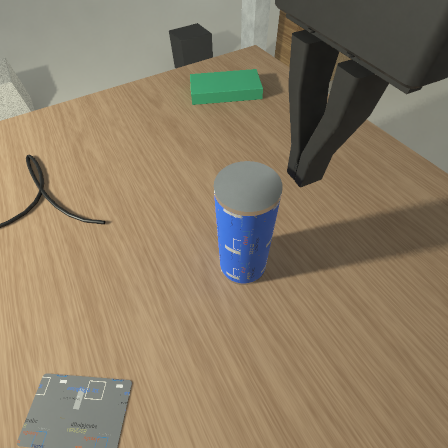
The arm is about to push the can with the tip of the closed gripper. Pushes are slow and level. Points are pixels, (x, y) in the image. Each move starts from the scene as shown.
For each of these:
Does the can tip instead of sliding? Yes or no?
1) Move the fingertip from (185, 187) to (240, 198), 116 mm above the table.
Yes
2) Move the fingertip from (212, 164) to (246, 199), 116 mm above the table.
Yes
